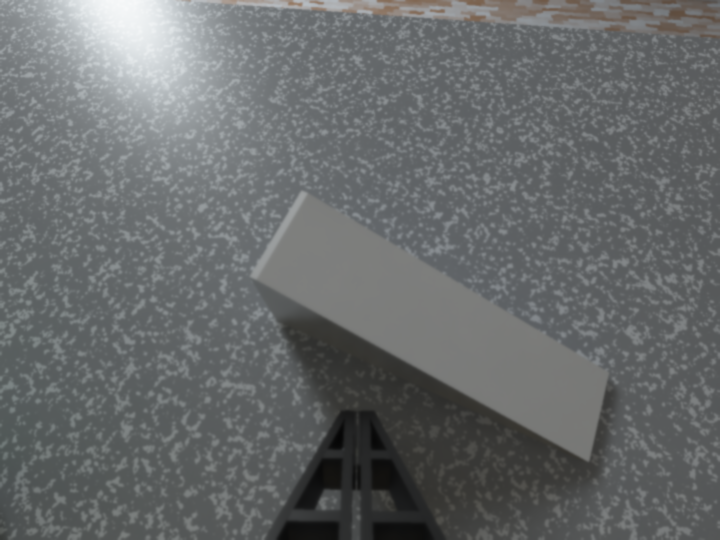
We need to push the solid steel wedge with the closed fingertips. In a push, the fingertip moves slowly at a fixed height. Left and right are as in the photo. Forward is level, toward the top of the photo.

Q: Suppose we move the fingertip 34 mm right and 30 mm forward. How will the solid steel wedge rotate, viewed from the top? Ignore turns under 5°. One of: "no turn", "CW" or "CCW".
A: CCW

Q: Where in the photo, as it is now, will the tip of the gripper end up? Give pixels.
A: (469, 320)
